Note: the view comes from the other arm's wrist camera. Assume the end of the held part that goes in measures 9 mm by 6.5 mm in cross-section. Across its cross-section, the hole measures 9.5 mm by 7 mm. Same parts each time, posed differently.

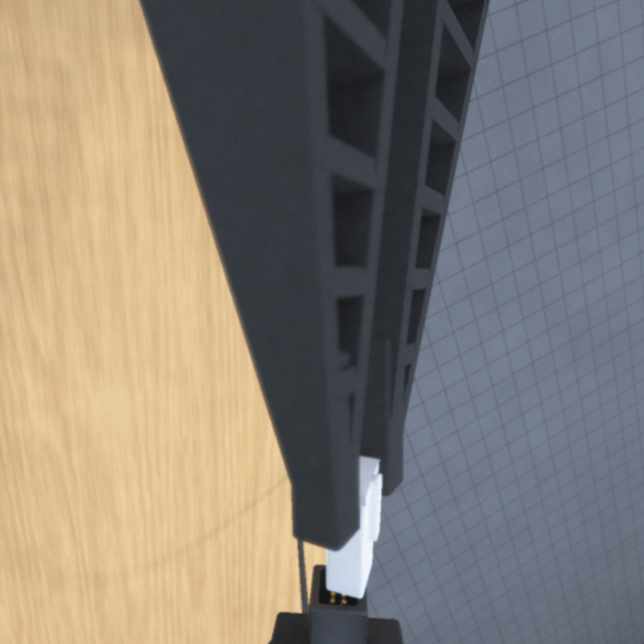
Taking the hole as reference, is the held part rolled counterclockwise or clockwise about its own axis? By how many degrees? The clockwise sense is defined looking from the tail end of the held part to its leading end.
14.3 deg clockwise
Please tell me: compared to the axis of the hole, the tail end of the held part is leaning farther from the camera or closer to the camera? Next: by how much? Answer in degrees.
9.5 deg closer
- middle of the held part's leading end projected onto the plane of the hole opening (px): (349, 586)
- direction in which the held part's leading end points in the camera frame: [0.01, 0.94, 0.34]

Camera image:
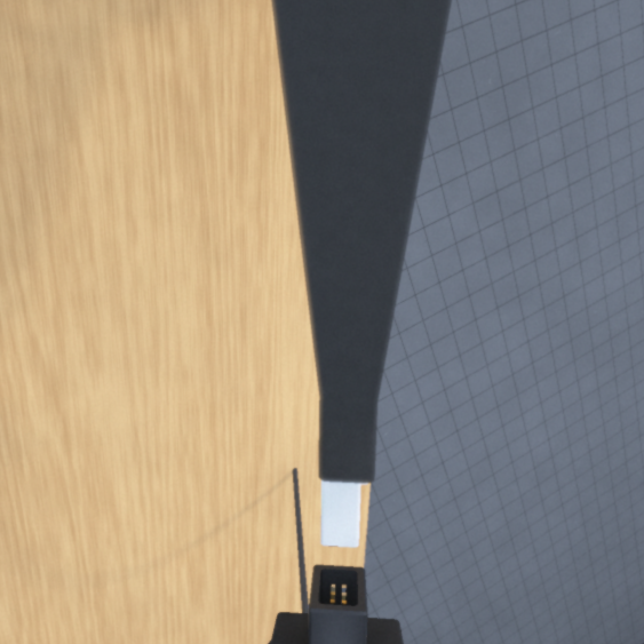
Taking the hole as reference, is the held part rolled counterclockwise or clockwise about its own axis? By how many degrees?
0.0 deg
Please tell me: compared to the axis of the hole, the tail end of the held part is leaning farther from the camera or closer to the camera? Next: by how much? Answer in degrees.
0.0 deg
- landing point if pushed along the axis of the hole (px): (338, 586)
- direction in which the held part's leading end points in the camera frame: [-0.01, 0.98, 0.18]

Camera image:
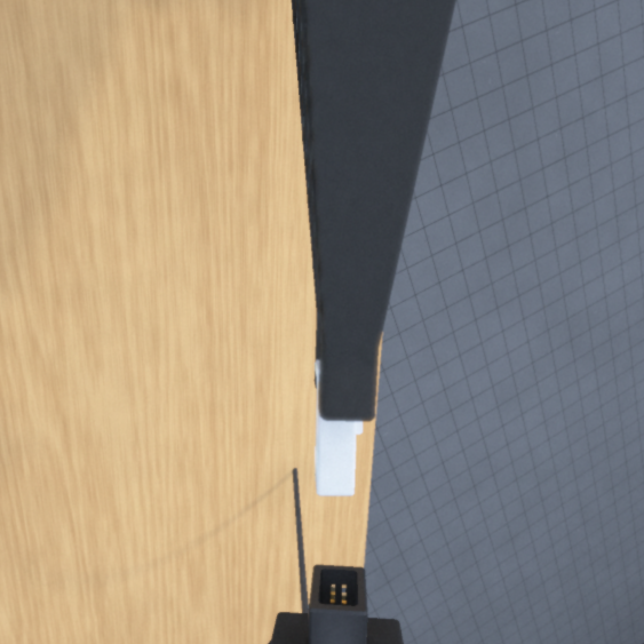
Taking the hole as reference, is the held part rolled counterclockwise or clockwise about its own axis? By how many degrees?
6.0 deg counterclockwise
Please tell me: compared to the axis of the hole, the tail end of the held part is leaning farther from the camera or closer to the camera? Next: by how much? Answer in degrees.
3.0 deg farther
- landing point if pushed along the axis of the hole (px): (331, 579)
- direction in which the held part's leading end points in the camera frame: [-0.02, 0.99, 0.13]

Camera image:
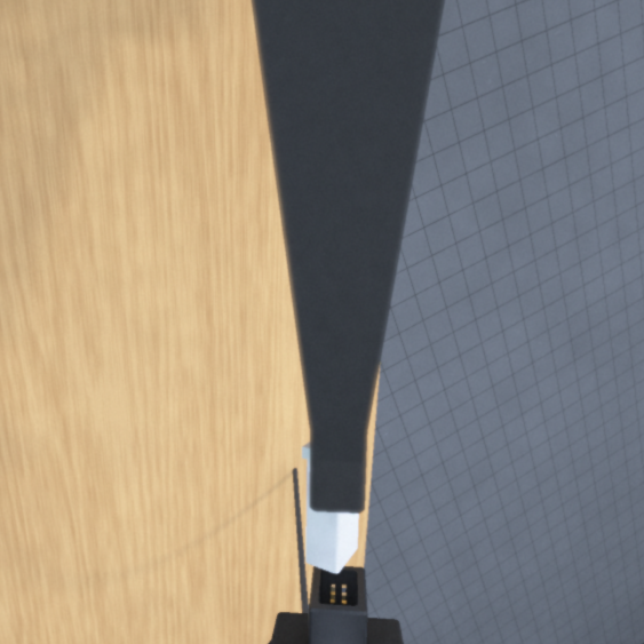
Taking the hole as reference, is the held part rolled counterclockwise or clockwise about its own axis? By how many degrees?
24.5 deg clockwise
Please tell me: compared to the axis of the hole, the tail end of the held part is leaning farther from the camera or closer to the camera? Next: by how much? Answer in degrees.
0.0 deg
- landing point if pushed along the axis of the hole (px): (331, 584)
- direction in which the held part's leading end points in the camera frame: [-0.01, 0.98, 0.18]

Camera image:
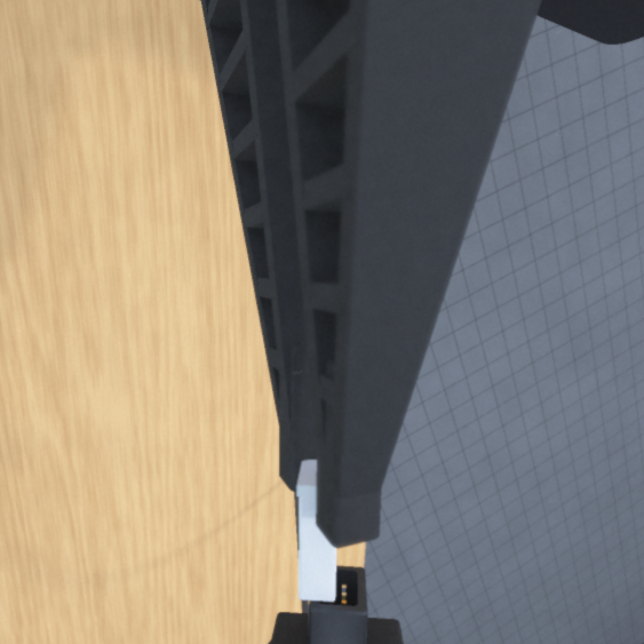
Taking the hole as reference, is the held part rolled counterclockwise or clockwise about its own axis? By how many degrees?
0.5 deg counterclockwise
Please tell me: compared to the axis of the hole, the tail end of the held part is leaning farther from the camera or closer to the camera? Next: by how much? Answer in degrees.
0.0 deg
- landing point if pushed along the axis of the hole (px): (318, 585)
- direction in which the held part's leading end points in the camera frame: [-0.01, 0.98, 0.18]

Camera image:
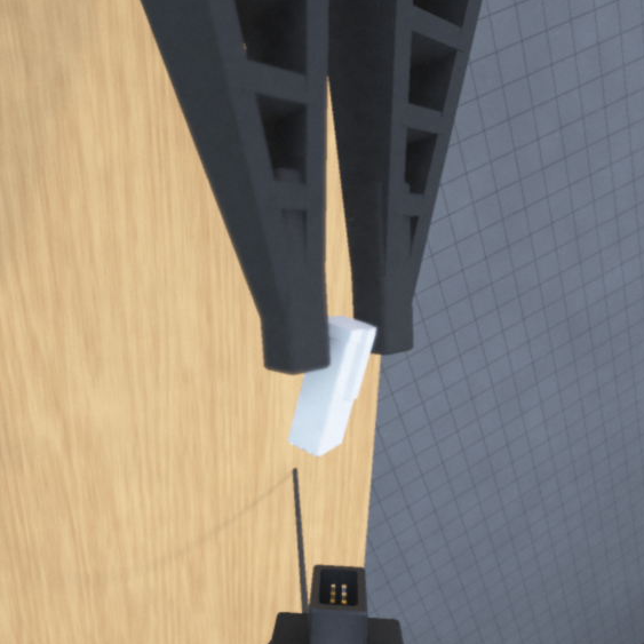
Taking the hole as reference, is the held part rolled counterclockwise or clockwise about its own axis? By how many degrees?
26.2 deg clockwise
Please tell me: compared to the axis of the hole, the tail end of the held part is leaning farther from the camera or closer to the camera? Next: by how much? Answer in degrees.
3.5 deg closer
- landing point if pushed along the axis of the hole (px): (313, 581)
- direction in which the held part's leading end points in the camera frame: [-0.24, 0.94, 0.24]

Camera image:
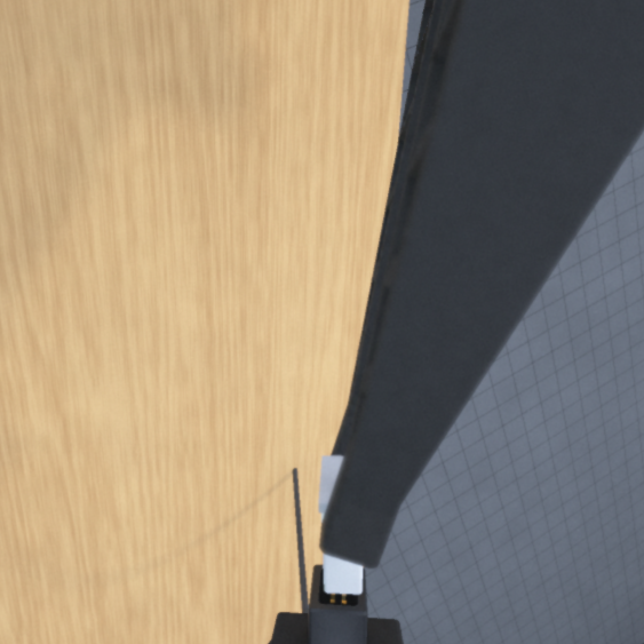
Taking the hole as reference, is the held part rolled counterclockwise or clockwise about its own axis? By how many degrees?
0.0 deg
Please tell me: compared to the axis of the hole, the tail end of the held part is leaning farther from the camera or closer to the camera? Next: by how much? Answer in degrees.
17.7 deg closer
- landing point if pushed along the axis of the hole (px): (342, 590)
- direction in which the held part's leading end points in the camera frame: [0.04, 0.88, 0.47]
